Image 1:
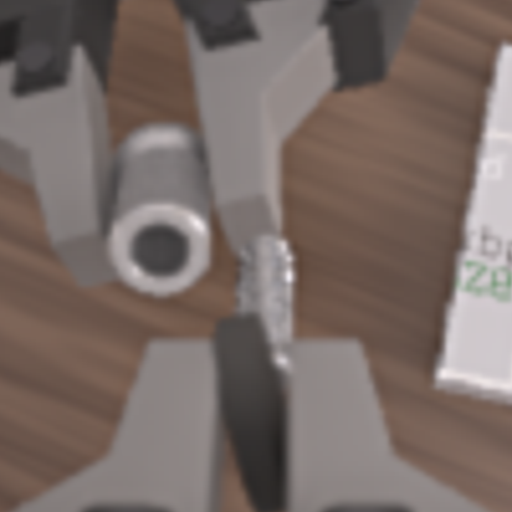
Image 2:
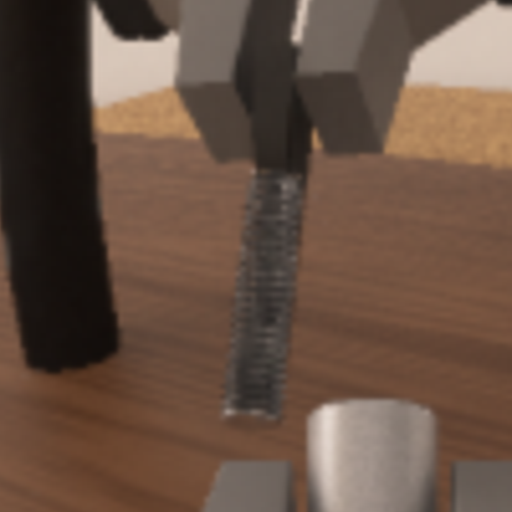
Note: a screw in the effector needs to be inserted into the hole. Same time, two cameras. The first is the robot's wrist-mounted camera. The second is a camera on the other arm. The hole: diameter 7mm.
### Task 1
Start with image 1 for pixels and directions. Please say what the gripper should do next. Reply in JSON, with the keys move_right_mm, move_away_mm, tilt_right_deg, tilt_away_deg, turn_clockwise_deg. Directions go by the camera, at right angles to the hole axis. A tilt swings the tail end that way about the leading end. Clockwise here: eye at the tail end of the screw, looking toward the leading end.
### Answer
{"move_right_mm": -11.7, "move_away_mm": -0.8, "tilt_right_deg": 4, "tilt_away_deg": 0, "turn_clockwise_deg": 0}
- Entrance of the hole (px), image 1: (160, 252)
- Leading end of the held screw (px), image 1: (264, 258)
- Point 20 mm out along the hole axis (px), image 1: (153, 344)
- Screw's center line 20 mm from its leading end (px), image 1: (260, 352)
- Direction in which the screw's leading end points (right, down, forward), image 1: [-0.01, -0.53, 0.85]
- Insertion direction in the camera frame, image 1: [-0.08, -0.53, 0.85]
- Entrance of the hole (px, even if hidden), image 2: (372, 415)
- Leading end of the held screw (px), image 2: (251, 423)
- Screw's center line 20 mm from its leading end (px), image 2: (272, 222)
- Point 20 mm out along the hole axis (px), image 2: (375, 209)
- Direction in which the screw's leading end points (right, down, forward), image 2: [-0.06, 0.97, -0.22]
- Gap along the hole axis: 0.3 mm
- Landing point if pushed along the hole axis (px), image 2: (251, 426)
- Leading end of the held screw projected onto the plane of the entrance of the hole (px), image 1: (264, 257)

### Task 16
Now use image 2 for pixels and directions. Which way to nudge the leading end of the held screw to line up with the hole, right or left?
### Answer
Right
